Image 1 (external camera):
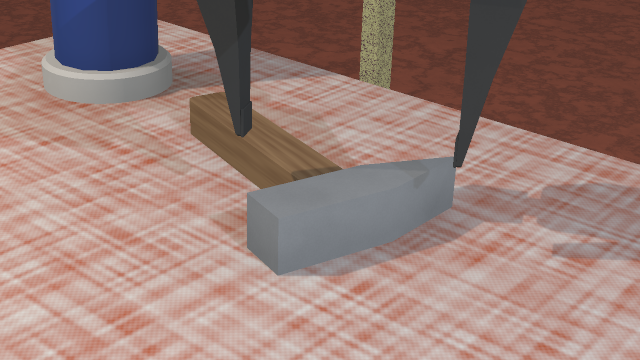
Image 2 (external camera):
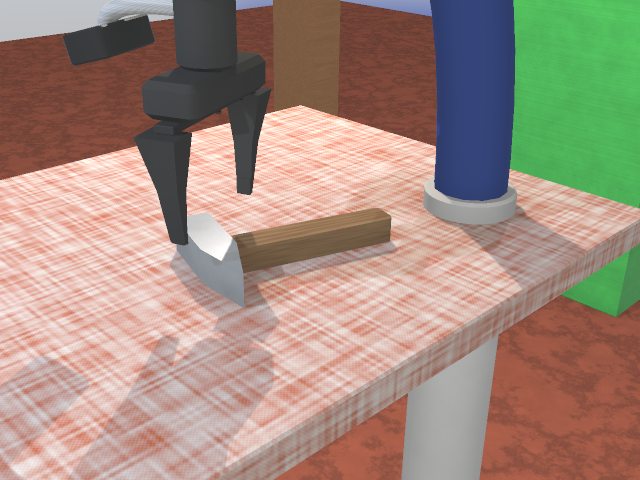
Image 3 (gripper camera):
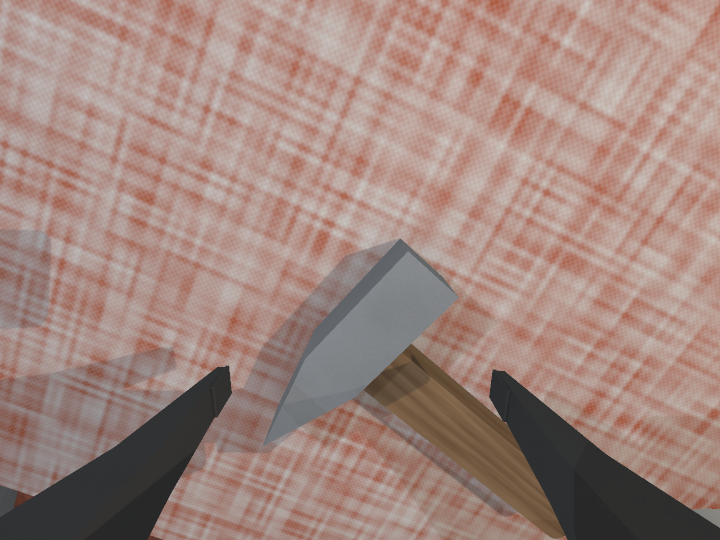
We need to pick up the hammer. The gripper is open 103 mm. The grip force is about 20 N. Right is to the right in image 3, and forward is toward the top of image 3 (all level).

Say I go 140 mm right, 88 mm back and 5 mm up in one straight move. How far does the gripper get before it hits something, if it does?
All the way
